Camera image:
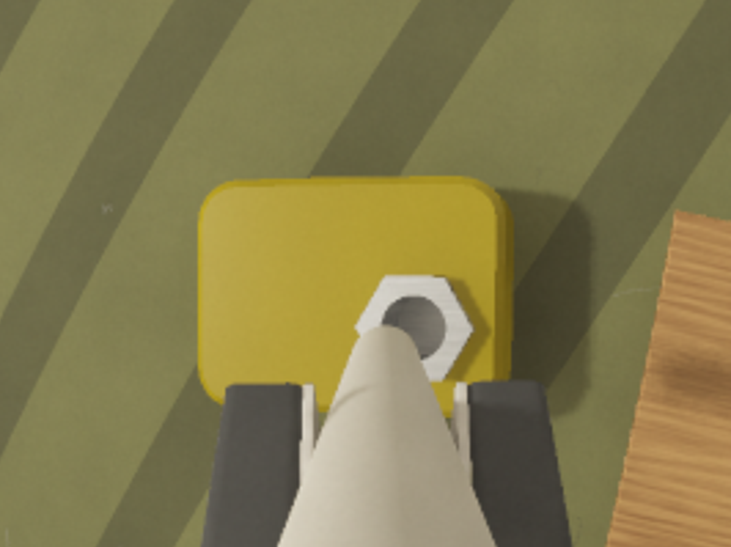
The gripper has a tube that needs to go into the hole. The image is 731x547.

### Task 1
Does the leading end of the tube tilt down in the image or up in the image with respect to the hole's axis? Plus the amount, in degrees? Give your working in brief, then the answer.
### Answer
Leading end at (384, 358)
50 mm back along its center line: (385, 397)
If it were straight, that would be at (295, 391)
The difference has a component of 4.6 px down in the image
At about 8.25 px/mm, that's 4.6 / 8.25 = 0.6 mm
Its rear end leans asin(0.6 / 50) = 1° that way, so its leading end points up in the image
=> Up, 1 deg
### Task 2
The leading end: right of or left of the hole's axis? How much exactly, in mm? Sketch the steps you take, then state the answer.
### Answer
Leading end at (384, 358), hole at (413, 328)
Gap along the axis ≈ 36.4 mm
Pushed straight in, it lands at (423, 344)
Its miss has a component of 10.1 px right
Scale that way ≈ 4.76 px/mm
Offset = 10.1 / 4.76 = 2.1 mm
=> Right, 2.1 mm
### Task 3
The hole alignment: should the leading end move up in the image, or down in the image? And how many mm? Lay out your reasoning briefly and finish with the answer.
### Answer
Leading end at (384, 358), hole at (413, 328)
Gap along the axis ≈ 36.4 mm
Pushed straight in, it lands at (423, 344)
Its miss has a component of 16.4 px down in the image
Scale that way ≈ 4.83 px/mm
Offset = 16.4 / 4.83 = 3.4 mm
=> Up, 3.4 mm
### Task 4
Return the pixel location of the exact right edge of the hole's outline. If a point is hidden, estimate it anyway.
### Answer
(446, 328)
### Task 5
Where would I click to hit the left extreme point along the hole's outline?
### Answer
(380, 328)
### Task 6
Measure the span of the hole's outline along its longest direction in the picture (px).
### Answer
66 px
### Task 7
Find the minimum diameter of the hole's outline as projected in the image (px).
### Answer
65 px
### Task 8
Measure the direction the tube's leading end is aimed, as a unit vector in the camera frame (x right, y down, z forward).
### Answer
[-0.03, -0.16, 0.99]
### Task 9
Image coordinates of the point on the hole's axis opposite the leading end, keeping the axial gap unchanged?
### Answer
(372, 338)
